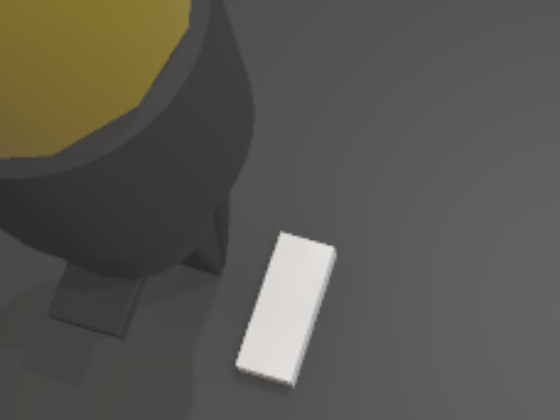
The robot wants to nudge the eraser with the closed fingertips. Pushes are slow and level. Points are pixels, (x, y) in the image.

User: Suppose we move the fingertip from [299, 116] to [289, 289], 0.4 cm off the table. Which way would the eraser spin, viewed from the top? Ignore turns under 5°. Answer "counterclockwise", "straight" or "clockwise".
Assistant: straight
